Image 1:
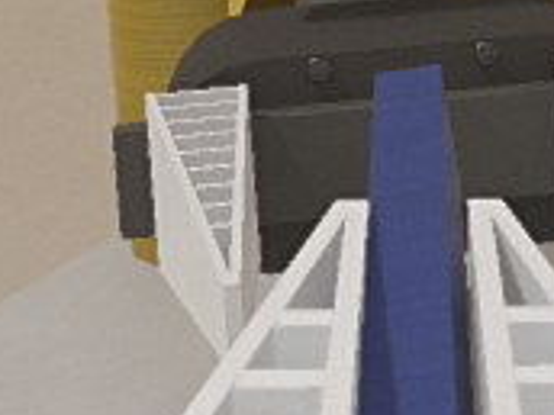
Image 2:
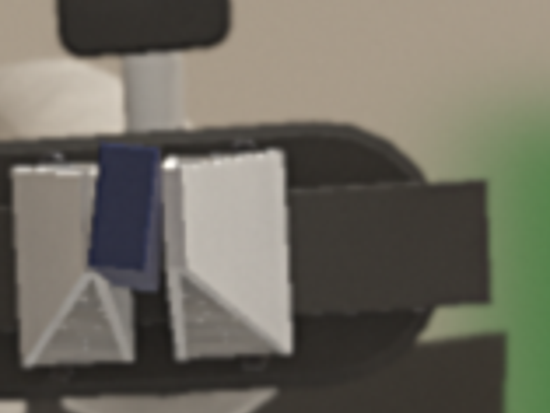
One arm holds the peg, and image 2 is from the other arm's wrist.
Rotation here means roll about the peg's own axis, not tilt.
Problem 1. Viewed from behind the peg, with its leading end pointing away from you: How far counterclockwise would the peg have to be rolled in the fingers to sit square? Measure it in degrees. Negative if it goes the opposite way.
-9
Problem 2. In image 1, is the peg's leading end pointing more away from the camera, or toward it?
away
